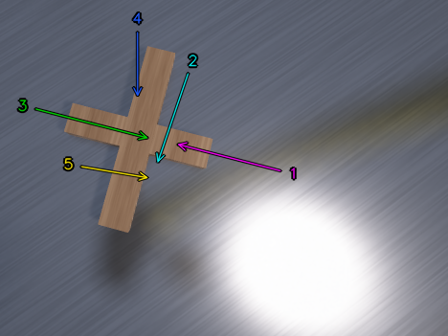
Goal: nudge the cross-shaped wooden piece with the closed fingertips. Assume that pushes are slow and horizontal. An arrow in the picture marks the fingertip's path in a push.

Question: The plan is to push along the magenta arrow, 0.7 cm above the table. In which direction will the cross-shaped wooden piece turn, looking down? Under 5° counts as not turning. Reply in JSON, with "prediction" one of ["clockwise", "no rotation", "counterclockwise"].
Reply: {"prediction": "no rotation"}
